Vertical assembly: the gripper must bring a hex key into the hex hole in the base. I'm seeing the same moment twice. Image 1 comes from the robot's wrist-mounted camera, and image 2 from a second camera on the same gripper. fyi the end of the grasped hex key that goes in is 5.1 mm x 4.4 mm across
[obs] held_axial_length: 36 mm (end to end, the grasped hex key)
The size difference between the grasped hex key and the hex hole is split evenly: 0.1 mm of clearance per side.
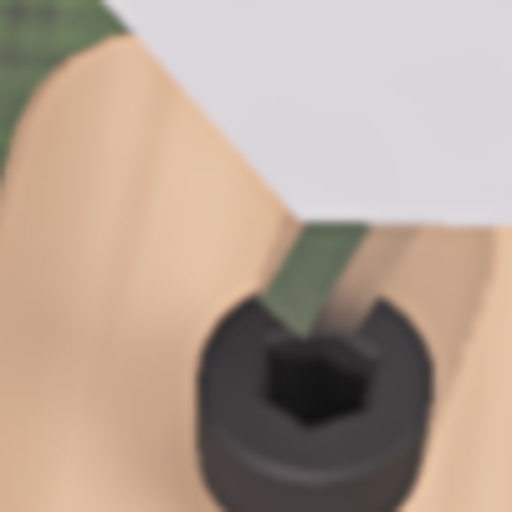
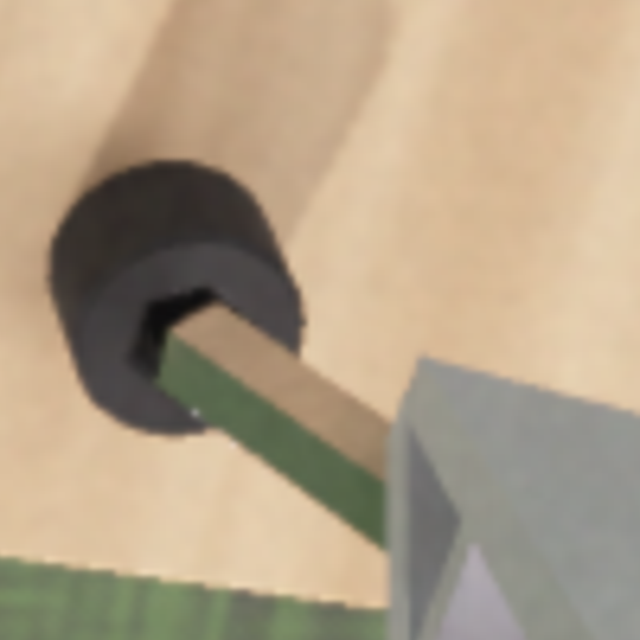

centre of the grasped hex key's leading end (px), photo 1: (307, 298)
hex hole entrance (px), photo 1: (317, 373)
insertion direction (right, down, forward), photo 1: [-0.21, 0.52, 0.83]
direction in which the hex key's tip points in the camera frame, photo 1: [-0.50, 0.60, 0.63]
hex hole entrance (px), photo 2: (191, 340)
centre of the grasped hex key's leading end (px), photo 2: (201, 355)
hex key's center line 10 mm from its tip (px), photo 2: (328, 445)
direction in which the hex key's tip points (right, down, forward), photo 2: [-0.49, -0.33, 0.81]
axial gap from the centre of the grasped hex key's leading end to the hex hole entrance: 3.9 mm
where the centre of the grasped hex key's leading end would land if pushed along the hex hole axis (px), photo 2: (183, 310)
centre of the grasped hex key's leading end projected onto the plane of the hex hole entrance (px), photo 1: (304, 343)
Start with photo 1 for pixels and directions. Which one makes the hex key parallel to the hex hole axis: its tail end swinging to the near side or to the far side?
near side
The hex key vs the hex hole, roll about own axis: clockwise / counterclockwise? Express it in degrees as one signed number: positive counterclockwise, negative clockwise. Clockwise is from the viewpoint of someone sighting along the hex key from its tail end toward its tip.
0
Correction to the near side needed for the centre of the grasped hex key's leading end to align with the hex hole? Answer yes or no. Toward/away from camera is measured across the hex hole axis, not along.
yes
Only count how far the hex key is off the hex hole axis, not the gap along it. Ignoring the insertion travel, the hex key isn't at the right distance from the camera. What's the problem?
It's too far from the camera.
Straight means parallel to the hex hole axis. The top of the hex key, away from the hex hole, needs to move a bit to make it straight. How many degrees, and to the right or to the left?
18° to the left
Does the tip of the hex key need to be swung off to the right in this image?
Yes.
